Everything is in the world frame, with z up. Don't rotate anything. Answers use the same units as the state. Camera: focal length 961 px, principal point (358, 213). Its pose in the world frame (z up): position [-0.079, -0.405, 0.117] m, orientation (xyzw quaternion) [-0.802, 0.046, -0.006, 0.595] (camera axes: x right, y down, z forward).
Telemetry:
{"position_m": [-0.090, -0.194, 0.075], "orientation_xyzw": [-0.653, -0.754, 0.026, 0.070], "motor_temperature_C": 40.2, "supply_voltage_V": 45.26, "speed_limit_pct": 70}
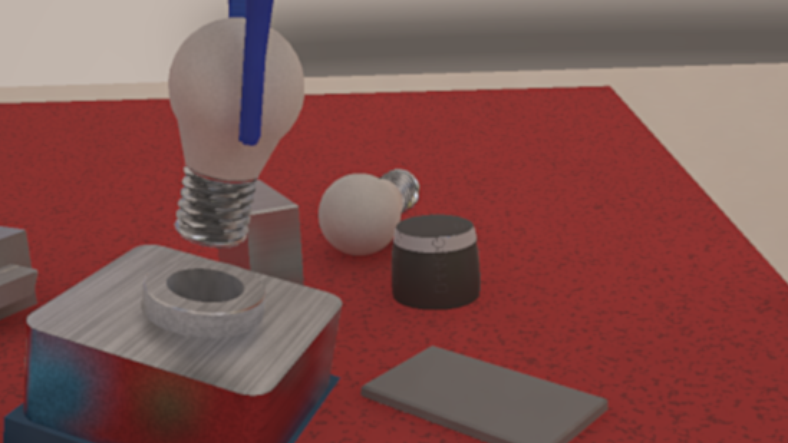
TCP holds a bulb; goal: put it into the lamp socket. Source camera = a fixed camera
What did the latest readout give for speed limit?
70%

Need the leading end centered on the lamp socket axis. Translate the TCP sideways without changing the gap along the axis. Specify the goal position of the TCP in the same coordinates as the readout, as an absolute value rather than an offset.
[-0.090, -0.194, 0.075]
